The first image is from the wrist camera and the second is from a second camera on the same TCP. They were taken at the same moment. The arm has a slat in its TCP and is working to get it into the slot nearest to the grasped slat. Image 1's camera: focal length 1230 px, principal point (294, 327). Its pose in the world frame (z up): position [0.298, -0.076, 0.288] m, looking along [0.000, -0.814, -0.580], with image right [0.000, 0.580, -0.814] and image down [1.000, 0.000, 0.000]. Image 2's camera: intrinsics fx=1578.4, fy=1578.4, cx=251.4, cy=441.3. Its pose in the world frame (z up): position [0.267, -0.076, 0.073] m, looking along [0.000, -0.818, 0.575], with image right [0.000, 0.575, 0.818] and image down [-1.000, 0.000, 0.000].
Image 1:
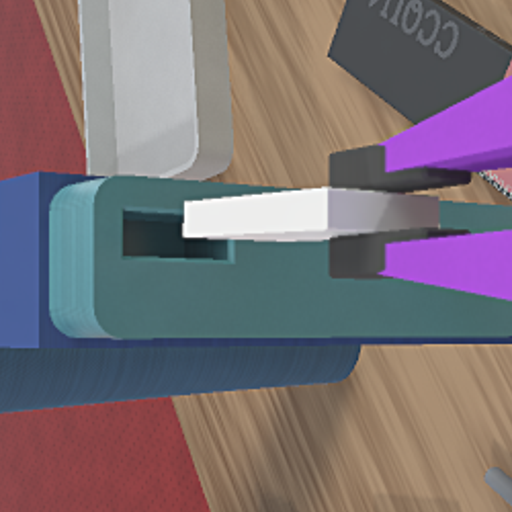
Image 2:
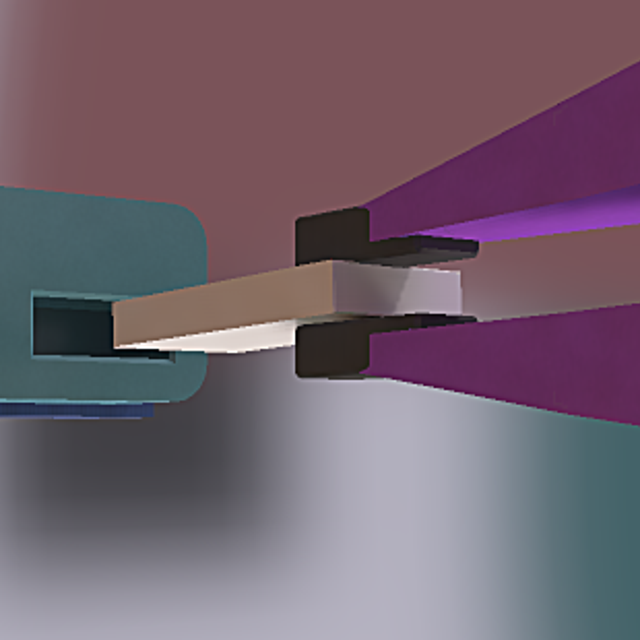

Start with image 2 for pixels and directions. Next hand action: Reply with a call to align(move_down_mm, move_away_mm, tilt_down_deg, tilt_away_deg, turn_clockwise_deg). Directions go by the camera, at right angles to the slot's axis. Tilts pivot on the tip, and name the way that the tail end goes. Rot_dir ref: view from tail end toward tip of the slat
align(-1.1, 0.3, 2, -4, 0)
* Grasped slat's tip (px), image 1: (235, 222)
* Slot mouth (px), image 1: (179, 235)
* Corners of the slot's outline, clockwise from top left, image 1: (125, 210), (230, 216), (230, 260), (125, 256)
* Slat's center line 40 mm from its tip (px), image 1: (380, 212)
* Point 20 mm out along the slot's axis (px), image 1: (242, 228)
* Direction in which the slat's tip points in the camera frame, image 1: [-0.53, -0.04, 0.85]
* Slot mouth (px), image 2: (105, 328)
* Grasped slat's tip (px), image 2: (174, 328)
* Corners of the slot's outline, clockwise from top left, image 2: (35, 295), (171, 303), (171, 359), (35, 354)
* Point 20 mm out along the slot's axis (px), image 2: (185, 318)
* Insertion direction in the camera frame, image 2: [-0.58, 0.00, 0.82]
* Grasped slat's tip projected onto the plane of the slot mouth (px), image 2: (104, 336)
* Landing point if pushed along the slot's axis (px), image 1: (180, 229)
